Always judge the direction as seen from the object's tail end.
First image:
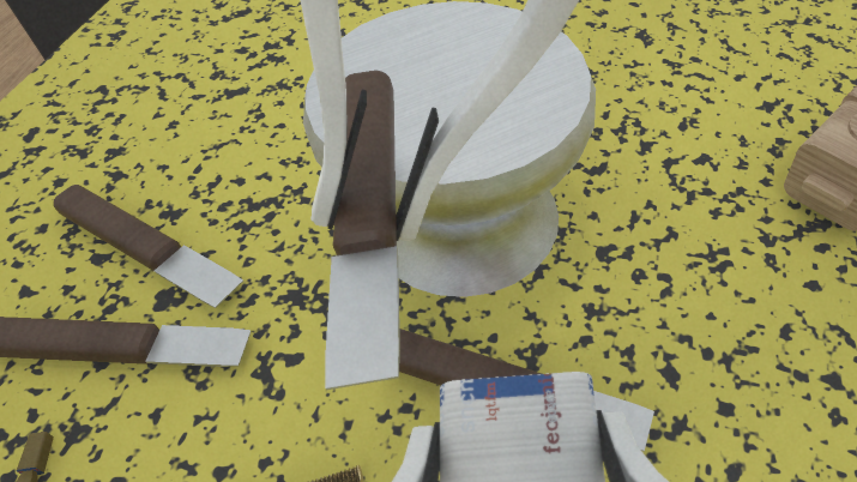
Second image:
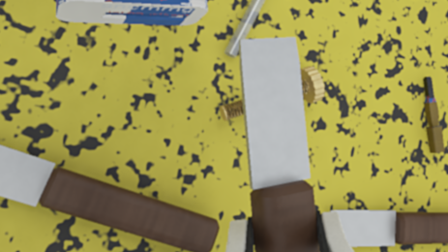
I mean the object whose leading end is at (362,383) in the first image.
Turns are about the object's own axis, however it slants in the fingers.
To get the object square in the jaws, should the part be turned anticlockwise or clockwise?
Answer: anticlockwise
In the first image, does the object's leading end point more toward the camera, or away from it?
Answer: toward
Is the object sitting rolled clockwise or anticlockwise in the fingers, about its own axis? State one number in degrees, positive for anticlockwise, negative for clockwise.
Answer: -28
